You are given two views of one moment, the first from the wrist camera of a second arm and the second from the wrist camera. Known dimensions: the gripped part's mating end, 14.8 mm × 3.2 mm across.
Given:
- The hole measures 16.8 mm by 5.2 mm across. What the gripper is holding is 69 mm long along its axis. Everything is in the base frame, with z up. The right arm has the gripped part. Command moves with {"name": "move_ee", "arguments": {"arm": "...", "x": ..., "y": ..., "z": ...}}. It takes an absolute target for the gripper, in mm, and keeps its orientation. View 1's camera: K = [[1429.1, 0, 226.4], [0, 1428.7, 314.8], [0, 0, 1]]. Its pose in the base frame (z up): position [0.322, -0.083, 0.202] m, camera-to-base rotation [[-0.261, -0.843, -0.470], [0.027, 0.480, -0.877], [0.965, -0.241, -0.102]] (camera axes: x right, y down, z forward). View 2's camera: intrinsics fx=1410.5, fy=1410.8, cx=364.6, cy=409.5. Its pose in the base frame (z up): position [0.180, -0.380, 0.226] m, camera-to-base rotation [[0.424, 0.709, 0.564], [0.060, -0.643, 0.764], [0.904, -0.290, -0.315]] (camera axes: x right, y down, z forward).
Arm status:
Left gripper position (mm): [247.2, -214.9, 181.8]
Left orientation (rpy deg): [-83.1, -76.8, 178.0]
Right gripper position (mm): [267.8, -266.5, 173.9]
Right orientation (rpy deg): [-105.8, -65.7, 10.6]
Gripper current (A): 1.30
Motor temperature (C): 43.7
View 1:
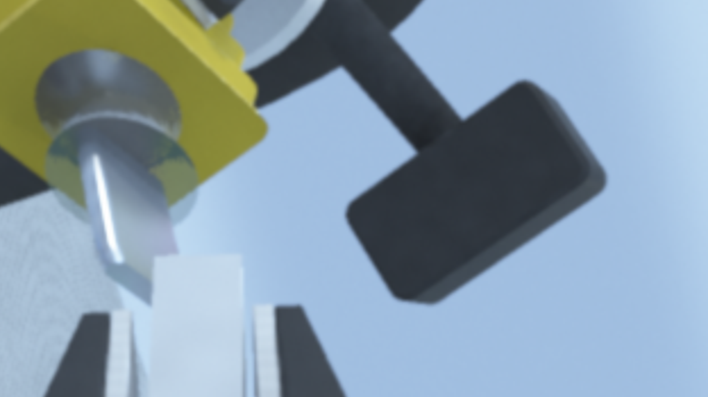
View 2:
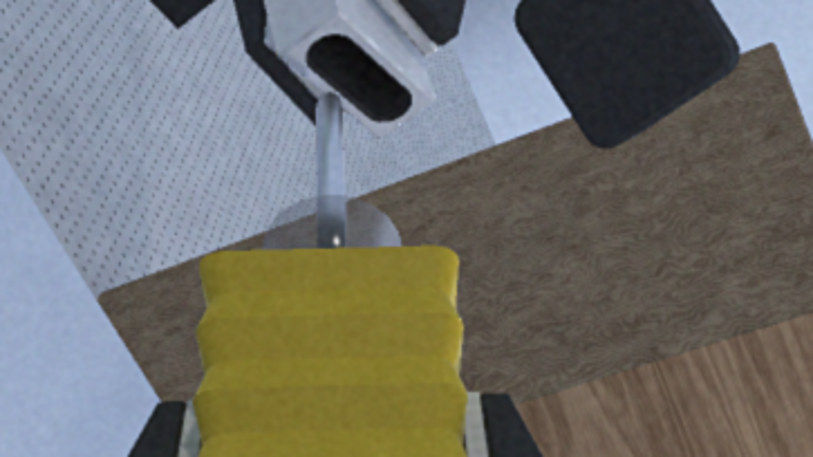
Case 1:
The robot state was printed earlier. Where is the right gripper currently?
[267.8, -266.5, 173.9]

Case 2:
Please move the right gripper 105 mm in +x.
{"name": "move_ee", "arguments": {"arm": "right", "x": 372.8, "y": -266.5, "z": 173.9}}
